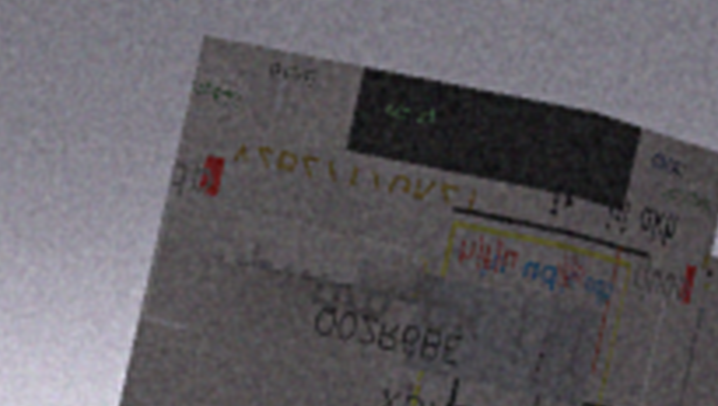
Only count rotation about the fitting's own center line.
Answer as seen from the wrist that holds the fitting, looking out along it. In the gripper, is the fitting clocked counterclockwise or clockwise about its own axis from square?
counterclockwise

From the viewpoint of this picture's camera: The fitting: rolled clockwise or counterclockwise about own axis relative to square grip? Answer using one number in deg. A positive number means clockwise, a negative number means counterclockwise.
20

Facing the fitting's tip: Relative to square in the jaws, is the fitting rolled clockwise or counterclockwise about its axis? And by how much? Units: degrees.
clockwise, 20°
